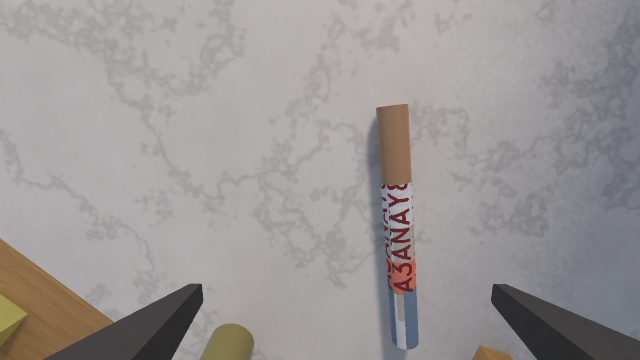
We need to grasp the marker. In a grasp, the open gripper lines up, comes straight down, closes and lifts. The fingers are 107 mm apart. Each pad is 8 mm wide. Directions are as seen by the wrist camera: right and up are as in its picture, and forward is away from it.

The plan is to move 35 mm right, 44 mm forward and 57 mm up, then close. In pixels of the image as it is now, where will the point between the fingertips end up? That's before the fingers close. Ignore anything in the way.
(405, 151)

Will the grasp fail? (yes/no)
no

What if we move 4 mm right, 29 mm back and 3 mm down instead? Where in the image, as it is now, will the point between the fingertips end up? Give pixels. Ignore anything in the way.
(374, 349)

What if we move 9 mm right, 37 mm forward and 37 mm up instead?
(357, 188)
